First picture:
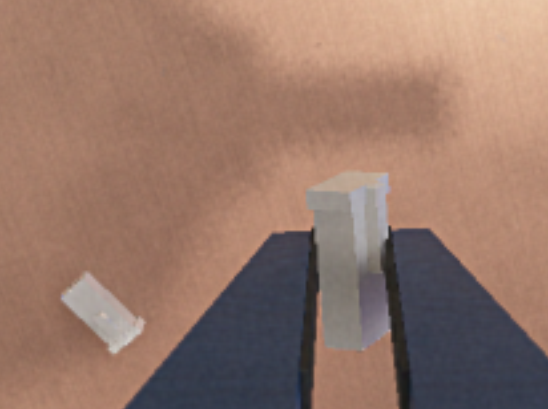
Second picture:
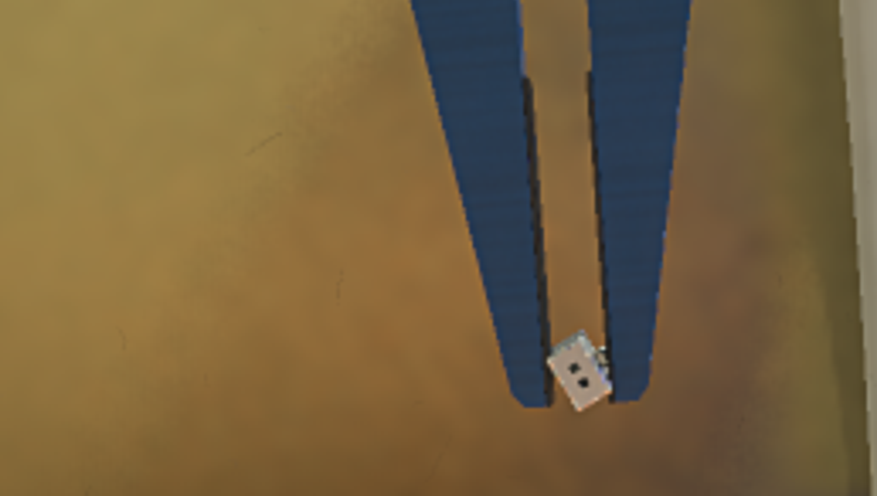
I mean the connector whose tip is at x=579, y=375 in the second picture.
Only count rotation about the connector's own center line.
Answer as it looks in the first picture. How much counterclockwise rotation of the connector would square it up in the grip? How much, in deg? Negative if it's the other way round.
+28
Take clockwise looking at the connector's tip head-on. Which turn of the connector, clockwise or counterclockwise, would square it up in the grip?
clockwise
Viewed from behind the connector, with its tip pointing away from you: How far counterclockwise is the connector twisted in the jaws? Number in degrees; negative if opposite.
-28
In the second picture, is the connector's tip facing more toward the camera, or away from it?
toward
